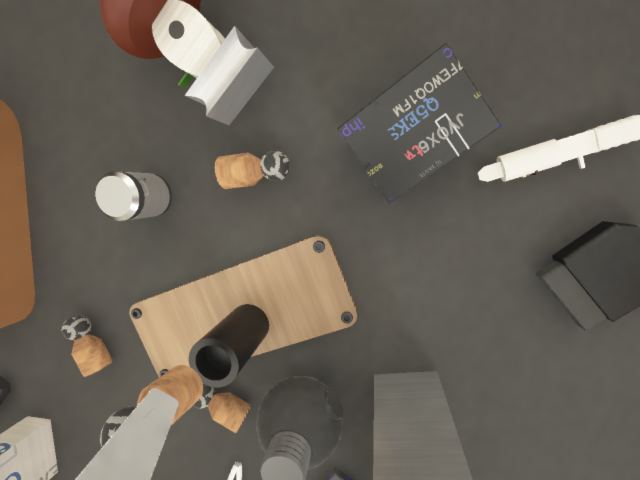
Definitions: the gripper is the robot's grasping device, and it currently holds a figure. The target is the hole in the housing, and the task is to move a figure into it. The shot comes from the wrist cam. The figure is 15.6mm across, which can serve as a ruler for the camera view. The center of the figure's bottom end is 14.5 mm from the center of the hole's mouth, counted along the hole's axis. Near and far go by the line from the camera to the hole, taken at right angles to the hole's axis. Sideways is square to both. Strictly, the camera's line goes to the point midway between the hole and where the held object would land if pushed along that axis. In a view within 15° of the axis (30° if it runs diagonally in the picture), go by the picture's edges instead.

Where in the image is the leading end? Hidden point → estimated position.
x=185, y=383
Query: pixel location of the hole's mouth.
x=213, y=363
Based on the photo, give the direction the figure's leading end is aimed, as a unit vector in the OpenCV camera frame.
[0.25, -0.14, 0.96]
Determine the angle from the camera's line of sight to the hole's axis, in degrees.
39°
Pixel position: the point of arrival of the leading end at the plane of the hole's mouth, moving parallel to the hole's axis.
x=205, y=363
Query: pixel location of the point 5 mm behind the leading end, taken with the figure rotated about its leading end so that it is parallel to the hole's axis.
x=178, y=391
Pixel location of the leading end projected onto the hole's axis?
x=194, y=383
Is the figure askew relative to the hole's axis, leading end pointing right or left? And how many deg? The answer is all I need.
right, 5°
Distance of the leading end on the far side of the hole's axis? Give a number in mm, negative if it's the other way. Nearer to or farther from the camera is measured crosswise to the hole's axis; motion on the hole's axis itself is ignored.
3.0
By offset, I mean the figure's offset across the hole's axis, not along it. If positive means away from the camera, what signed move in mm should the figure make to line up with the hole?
-3.0 mm
